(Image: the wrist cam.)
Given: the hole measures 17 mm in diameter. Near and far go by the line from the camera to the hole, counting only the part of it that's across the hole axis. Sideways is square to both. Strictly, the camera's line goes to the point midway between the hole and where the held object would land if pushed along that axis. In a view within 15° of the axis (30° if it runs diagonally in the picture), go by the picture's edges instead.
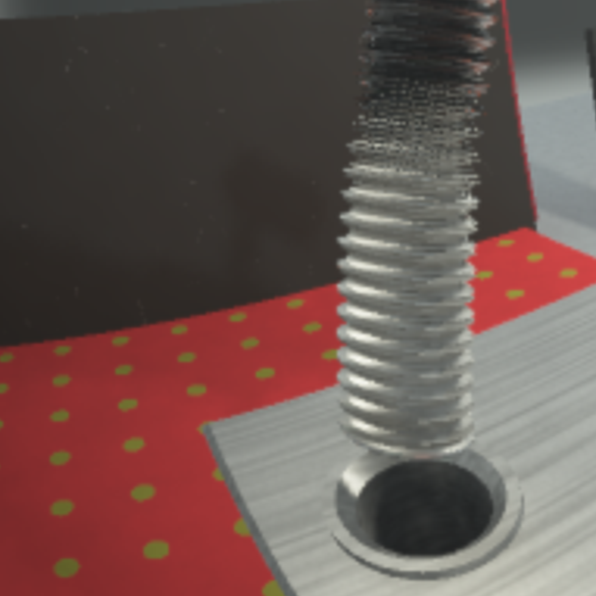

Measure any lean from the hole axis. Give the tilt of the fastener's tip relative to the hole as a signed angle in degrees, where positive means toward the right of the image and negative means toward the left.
-14.6°

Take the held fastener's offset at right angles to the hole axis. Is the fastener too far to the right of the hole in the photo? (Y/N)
Y

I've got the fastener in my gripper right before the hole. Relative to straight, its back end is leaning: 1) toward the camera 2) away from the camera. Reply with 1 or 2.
2

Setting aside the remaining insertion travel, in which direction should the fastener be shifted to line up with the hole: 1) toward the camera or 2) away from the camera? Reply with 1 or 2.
1

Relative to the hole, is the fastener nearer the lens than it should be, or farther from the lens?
Farther

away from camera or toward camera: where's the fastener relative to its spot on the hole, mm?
away from camera, 1.4 mm
